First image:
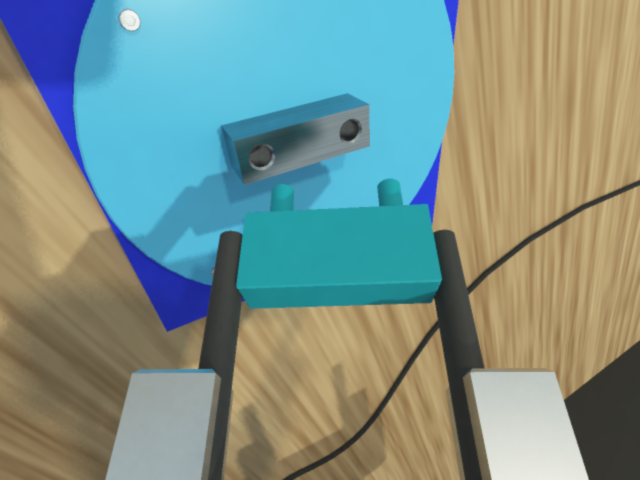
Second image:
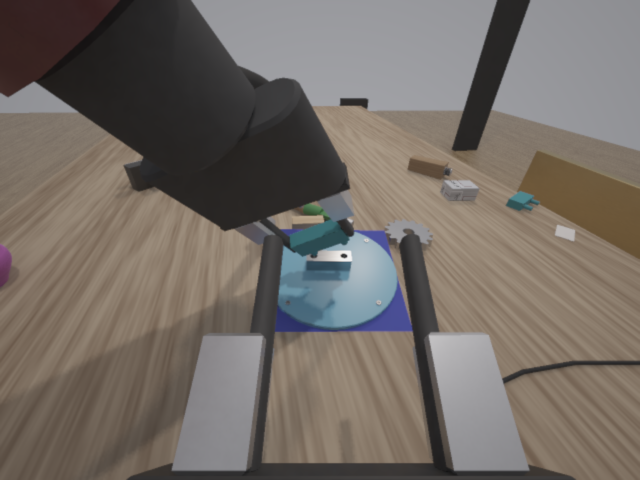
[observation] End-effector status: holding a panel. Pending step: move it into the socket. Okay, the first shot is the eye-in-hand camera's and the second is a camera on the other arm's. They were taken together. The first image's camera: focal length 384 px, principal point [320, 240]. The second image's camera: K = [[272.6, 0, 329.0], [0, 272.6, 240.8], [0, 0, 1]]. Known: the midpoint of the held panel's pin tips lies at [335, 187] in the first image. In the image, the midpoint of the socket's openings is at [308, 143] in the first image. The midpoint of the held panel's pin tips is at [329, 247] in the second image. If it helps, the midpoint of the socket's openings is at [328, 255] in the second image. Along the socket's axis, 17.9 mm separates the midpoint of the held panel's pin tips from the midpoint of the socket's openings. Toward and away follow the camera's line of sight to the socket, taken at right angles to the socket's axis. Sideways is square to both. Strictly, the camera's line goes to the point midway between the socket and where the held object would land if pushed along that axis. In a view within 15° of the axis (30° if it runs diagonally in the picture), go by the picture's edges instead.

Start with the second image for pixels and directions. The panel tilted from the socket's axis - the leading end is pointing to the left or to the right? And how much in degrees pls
right, 24°
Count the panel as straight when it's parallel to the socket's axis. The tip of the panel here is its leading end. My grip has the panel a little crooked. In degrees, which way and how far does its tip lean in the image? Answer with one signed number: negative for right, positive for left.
-24°
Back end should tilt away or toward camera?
away
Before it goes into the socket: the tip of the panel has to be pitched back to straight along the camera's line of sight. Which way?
Toward the lens
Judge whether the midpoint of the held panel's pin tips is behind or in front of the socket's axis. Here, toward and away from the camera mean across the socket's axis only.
in front
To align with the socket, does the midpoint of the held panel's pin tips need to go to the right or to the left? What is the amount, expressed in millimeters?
0 mm
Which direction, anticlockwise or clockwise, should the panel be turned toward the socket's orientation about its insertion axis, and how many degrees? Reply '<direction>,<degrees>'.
clockwise,4
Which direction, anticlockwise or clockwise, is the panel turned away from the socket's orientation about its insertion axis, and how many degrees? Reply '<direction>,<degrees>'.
anticlockwise,4
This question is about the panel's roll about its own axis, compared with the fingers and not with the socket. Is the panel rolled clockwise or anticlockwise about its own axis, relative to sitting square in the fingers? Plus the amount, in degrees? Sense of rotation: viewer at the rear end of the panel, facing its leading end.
anticlockwise, 4°
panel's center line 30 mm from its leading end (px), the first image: [337, 278]
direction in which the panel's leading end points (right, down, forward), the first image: [0.00, -0.85, 0.53]
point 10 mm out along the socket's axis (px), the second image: [329, 248]
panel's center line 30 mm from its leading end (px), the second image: [316, 234]
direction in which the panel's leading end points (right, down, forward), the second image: [0.39, 0.40, 0.83]
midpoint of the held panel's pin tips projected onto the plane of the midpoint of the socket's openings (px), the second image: [329, 260]
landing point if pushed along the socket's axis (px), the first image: [309, 164]
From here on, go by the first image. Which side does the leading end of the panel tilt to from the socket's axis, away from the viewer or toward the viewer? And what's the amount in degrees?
0°
